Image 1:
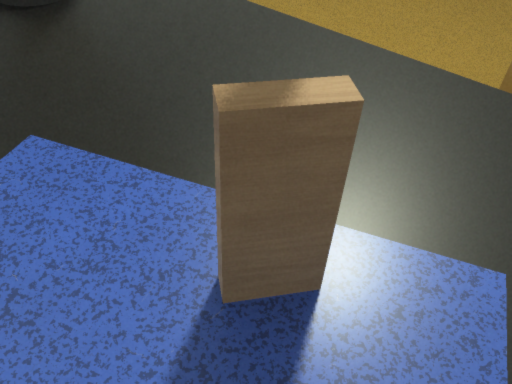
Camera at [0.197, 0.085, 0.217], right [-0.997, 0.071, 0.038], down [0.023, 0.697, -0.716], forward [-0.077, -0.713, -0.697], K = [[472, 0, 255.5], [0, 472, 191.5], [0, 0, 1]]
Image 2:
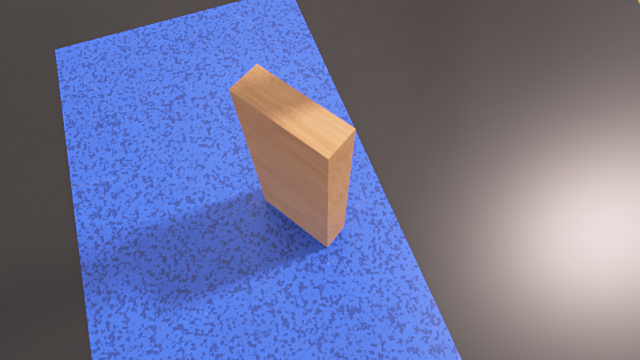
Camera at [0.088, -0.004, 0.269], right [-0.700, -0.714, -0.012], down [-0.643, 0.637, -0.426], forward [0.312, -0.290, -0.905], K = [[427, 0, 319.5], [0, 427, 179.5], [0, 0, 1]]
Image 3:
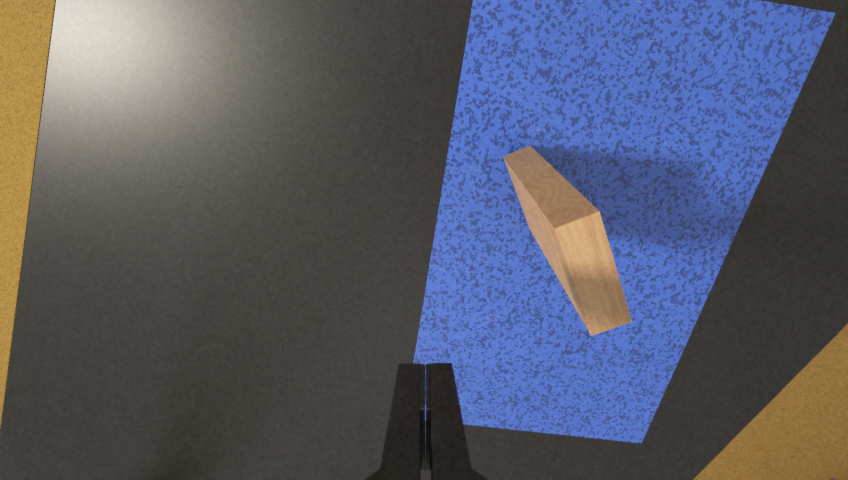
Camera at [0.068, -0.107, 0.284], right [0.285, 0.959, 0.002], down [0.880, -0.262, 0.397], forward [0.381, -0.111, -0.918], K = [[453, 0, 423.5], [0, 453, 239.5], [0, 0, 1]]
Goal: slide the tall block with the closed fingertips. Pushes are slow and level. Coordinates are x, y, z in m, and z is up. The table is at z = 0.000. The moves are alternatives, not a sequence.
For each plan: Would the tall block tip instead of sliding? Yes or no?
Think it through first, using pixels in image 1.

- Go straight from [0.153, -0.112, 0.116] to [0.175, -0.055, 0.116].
Center of mass: [276, 206]
Path: [313, 46] to [279, 122]
The push is 0.116 m up, and the edge of the base is 0.010 m past the center of mass.
Tipping takes table friction over about 0.1, and most tables have more.
Answer: Yes

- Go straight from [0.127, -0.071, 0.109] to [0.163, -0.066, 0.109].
Center of mass: [276, 206]
Path: [390, 111] to [304, 118]
The push is 0.109 m up, and the edge of the base is 0.027 m past the center of mass.
Tipping takes table friction over about 0.2, and most tables have more.
Answer: Yes
